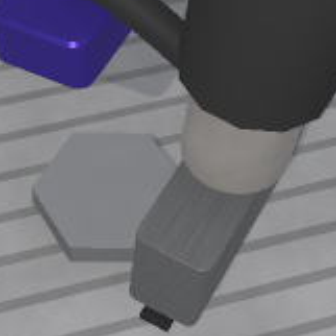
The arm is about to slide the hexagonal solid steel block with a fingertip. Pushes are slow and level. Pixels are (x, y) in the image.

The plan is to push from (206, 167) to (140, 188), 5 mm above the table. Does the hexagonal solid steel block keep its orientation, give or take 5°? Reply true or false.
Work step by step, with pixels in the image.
In the image, it goes mostly left.
The center of mass is at (110, 196).
The push's line passes through the center of mass.
Pushing left, through the center of mass, slides it with almost no turn.
Answer: true
